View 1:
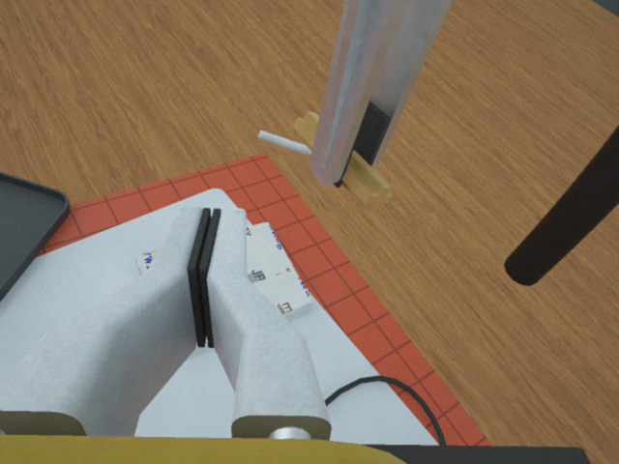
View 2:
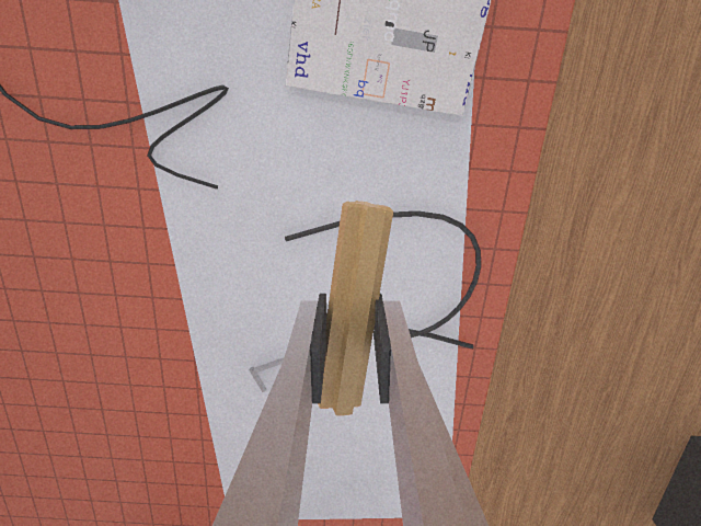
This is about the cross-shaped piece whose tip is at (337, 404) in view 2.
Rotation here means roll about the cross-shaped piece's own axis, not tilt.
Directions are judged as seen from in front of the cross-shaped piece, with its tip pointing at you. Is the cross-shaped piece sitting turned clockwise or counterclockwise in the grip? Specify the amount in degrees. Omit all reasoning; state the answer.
clockwise, 17 degrees
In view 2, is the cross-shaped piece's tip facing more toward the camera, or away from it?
away
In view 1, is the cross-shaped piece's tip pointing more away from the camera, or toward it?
toward
